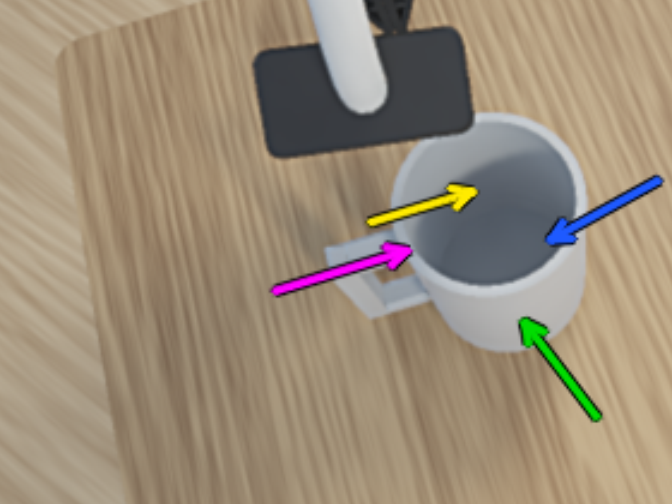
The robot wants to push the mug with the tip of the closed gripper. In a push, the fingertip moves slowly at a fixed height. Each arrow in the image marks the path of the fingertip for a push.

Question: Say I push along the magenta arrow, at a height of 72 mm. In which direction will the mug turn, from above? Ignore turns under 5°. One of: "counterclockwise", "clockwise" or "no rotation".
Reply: no rotation
